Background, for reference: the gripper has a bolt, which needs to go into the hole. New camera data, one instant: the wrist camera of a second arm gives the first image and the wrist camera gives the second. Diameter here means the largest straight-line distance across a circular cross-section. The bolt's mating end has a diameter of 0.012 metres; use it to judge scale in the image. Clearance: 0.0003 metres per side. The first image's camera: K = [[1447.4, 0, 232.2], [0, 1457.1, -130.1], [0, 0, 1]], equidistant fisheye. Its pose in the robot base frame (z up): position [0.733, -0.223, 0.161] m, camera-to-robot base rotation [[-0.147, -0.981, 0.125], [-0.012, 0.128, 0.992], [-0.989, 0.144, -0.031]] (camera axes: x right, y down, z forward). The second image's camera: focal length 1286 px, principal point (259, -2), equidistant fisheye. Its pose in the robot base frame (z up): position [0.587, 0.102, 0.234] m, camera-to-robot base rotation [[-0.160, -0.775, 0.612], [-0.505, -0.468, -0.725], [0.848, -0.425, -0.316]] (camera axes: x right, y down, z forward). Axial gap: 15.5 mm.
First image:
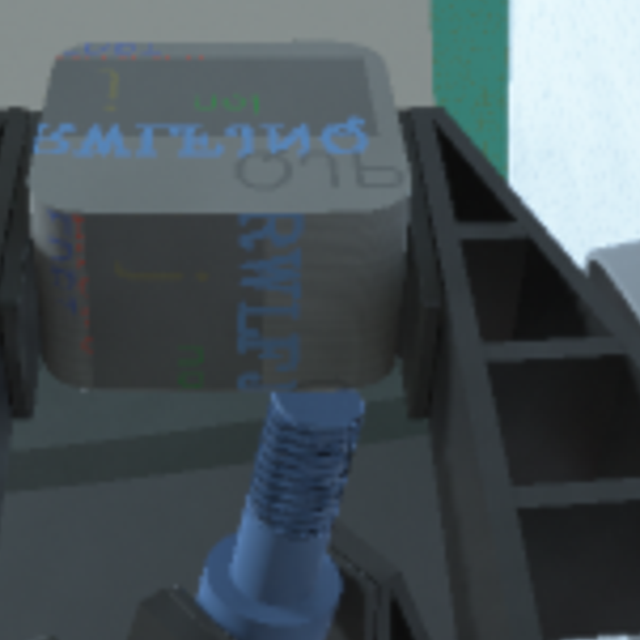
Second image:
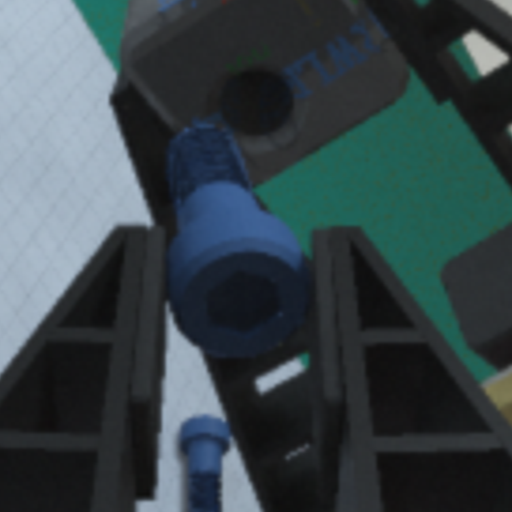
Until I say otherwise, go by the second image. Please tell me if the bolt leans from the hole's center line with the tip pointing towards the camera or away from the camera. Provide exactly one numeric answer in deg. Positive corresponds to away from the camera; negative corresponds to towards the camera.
3

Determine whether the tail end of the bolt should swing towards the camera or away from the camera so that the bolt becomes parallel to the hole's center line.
away

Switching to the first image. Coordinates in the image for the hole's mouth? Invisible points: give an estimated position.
(265, 325)

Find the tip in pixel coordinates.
(319, 398)

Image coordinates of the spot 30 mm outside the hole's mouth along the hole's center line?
(261, 508)

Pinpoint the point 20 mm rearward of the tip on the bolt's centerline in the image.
(289, 515)

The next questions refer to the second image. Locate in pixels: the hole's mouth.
(256, 109)

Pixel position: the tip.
(201, 158)

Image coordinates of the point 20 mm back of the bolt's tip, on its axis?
(220, 224)

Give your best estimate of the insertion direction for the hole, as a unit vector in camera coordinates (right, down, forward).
[-0.01, -0.41, 0.91]

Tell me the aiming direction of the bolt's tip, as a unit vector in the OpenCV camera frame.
[-0.17, -0.35, 0.92]

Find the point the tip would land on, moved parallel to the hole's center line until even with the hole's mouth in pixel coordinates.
(204, 110)

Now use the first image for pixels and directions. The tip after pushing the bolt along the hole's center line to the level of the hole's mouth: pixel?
(323, 299)

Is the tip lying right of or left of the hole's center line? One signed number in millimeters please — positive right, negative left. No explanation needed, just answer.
7

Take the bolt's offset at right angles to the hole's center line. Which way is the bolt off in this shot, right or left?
It's off to the right.
